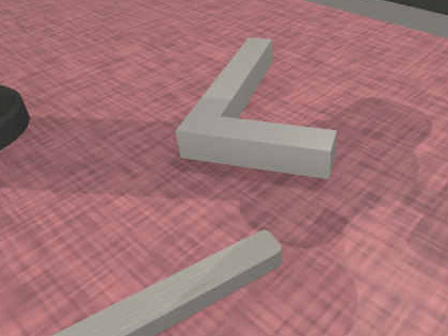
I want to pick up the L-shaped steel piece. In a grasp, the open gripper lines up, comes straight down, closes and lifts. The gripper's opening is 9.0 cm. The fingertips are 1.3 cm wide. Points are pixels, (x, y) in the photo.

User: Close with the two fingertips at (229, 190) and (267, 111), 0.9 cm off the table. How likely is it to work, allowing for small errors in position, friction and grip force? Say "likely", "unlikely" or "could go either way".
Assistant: could go either way
